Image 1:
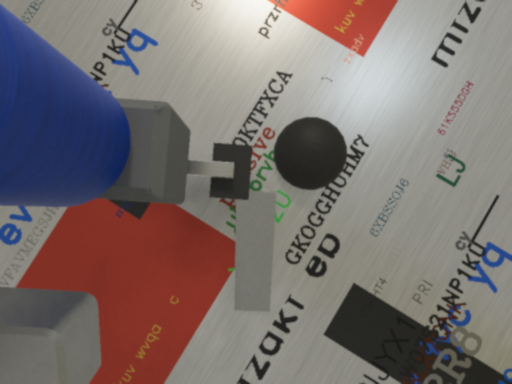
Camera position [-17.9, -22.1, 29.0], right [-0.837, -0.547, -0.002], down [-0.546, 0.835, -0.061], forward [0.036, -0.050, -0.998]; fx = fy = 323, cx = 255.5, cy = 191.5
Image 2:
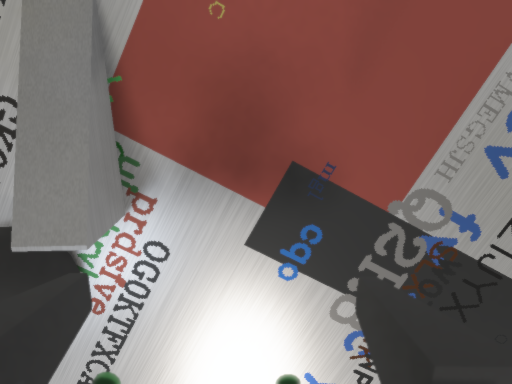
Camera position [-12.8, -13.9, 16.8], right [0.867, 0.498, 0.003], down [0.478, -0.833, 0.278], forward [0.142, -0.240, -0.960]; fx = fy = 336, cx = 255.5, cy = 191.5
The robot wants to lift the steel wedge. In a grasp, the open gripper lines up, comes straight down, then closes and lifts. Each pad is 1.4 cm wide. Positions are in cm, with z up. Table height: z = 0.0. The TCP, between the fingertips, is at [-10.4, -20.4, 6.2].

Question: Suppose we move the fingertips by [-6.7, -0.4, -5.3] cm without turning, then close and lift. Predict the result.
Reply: It's held firmly, and lifts cleanly.

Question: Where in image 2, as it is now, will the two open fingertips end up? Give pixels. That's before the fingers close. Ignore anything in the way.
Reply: [8, 175] and [206, 177]

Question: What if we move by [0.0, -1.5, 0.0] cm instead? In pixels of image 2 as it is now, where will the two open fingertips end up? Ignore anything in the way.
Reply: [74, 320] and [333, 323]

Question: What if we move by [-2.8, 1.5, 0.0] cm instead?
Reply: [30, 218] and [314, 222]

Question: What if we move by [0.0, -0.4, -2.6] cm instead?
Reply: [115, 263] and [334, 266]

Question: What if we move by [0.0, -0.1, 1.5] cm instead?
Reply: [65, 320] and [368, 323]

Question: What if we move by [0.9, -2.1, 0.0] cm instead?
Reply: [91, 342] and [344, 345]
